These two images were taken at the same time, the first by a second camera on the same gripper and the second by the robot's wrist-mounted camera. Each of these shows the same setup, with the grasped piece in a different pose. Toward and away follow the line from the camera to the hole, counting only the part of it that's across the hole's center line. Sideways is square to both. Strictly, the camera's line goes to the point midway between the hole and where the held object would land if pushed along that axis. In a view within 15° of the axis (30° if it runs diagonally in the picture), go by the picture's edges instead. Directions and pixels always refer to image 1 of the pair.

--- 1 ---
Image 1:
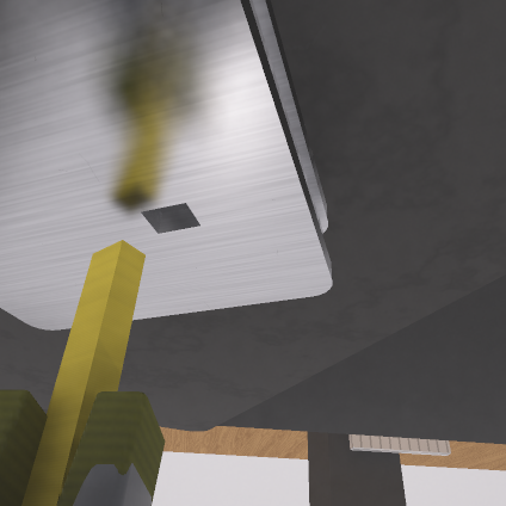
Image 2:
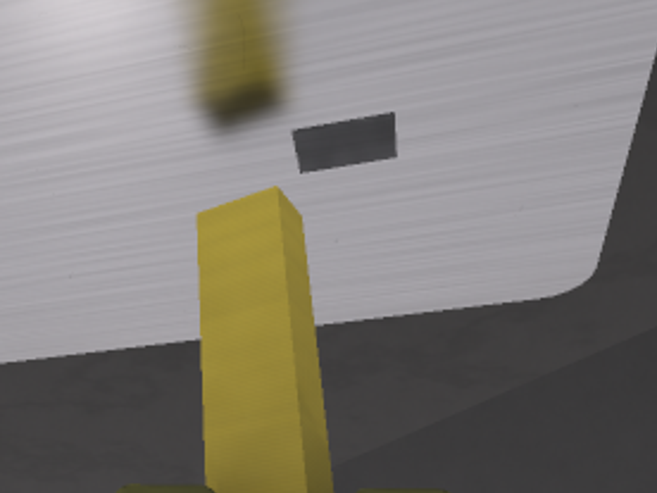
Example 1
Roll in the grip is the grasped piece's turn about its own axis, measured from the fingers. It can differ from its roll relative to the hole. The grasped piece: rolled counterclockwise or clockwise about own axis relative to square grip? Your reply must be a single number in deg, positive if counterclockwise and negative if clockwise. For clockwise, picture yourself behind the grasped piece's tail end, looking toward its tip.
+31
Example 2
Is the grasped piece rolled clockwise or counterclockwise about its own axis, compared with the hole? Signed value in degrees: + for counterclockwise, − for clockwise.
+16
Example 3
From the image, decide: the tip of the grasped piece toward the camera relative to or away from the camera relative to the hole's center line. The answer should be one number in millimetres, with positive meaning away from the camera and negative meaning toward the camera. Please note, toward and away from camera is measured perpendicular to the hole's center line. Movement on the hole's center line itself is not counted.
+6
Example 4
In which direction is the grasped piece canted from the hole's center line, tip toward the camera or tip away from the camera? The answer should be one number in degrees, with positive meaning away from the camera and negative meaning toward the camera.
-1
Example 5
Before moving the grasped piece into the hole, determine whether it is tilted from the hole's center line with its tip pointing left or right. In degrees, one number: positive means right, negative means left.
0

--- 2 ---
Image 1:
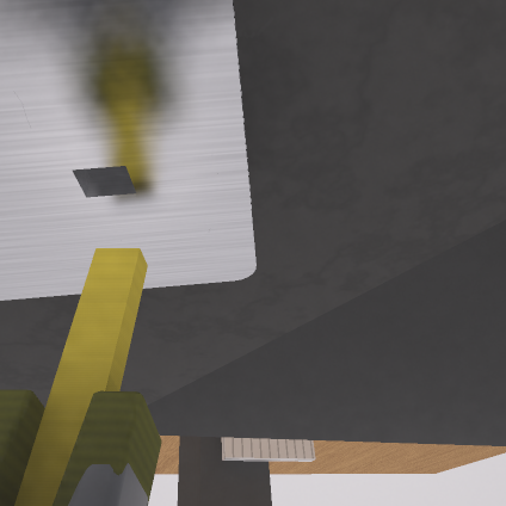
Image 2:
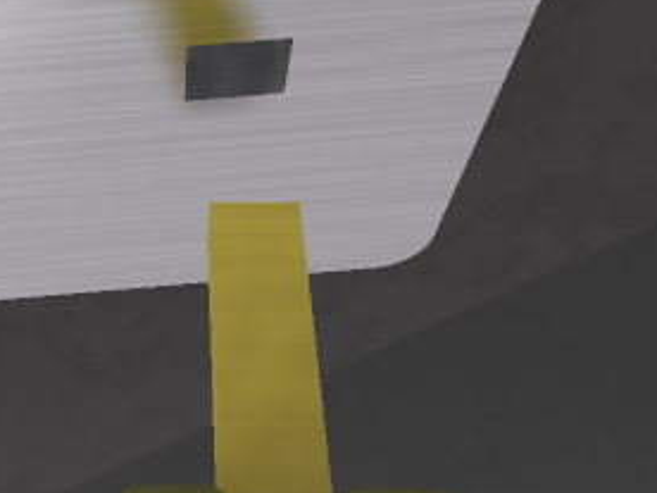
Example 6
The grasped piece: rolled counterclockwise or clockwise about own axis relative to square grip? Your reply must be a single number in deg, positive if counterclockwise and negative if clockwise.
0
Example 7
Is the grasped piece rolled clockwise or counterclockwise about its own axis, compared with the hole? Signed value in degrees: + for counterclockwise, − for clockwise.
0
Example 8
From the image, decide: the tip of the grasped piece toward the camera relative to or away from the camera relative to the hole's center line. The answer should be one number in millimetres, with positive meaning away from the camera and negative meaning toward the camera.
+10
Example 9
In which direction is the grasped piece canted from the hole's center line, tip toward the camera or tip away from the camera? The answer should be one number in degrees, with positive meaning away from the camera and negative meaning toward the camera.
-2
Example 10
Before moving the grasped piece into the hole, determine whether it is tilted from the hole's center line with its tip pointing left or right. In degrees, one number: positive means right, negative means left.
+6

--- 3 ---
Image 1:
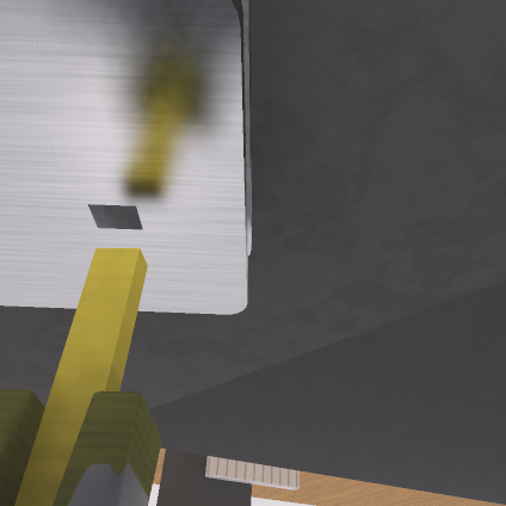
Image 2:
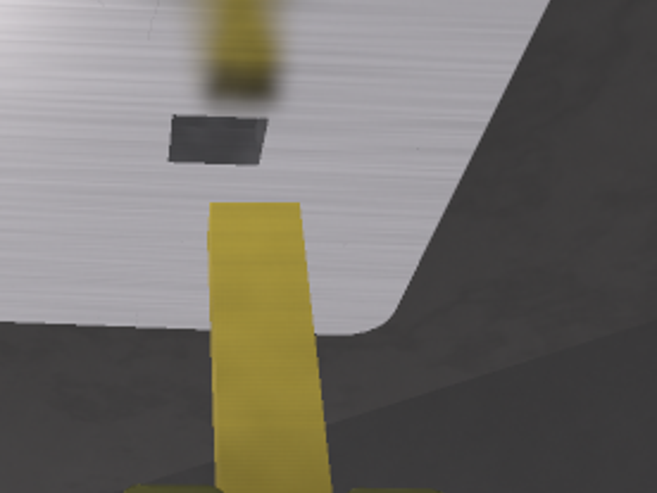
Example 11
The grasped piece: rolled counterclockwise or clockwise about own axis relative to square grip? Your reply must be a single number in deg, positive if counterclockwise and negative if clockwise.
0
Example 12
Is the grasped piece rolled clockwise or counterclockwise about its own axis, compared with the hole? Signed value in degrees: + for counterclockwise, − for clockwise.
+3
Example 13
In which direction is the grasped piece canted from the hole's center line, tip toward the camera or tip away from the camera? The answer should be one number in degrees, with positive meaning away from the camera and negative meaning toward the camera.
-2
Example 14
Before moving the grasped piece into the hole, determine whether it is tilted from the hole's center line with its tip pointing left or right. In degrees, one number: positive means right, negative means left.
-1

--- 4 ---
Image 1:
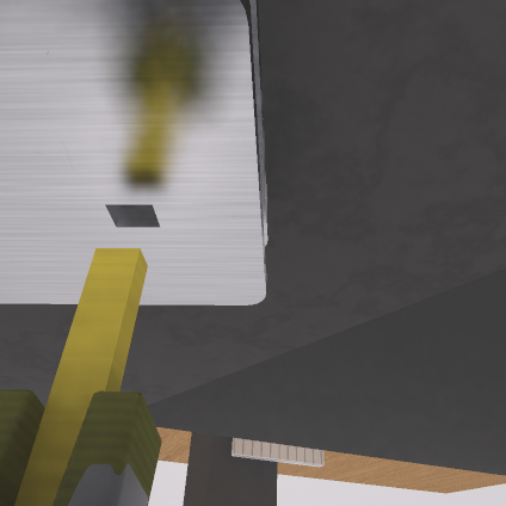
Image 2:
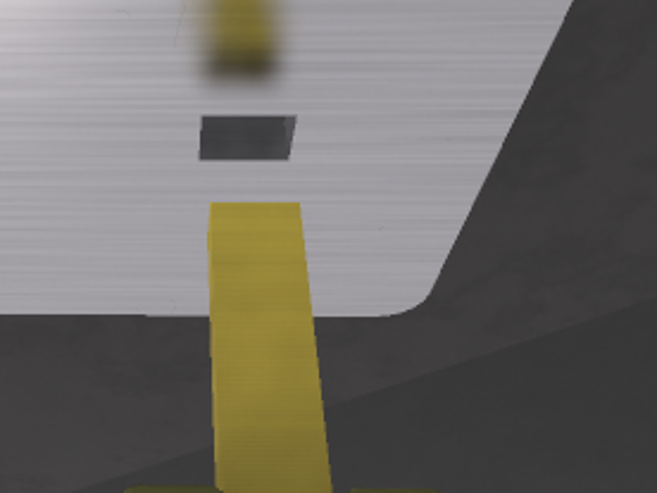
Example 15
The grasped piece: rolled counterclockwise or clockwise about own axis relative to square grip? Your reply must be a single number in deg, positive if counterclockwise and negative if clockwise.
0
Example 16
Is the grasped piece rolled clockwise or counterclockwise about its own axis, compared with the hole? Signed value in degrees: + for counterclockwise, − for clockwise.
0
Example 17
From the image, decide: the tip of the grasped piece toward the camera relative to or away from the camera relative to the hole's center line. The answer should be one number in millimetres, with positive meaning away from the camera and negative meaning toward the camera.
0
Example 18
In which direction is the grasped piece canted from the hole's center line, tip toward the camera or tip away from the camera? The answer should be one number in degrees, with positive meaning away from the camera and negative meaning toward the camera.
0
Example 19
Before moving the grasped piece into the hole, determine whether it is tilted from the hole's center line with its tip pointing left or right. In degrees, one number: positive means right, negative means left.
0
